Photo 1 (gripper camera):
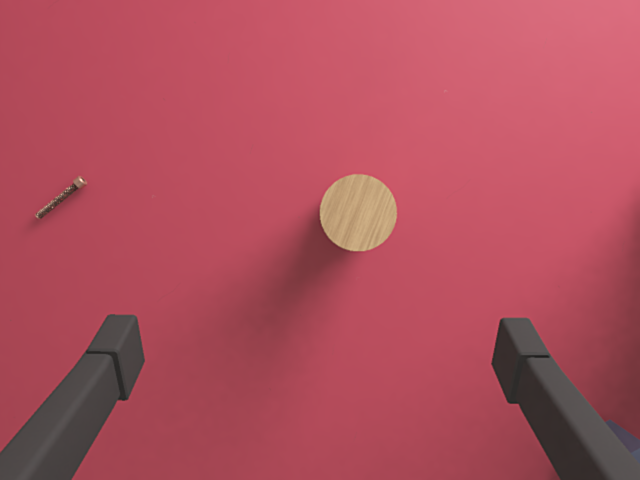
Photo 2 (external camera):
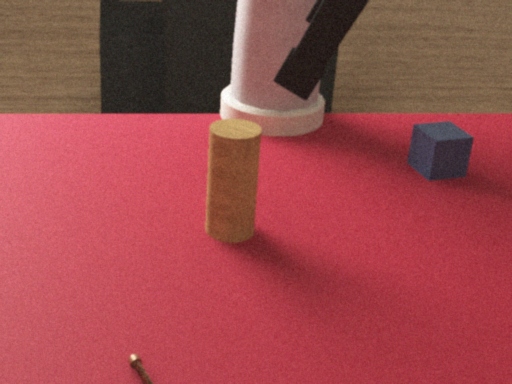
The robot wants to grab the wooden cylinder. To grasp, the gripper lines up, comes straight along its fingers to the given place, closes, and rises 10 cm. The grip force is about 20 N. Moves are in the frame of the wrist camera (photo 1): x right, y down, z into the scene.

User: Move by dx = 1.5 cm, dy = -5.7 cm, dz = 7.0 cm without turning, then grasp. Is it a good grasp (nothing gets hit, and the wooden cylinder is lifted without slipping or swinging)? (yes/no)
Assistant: yes

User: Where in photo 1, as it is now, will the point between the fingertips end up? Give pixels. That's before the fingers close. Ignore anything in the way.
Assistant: (352, 181)

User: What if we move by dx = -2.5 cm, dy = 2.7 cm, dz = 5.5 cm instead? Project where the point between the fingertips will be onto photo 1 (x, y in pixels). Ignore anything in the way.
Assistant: (258, 380)

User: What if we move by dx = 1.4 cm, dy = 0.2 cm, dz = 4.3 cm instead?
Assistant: (353, 325)
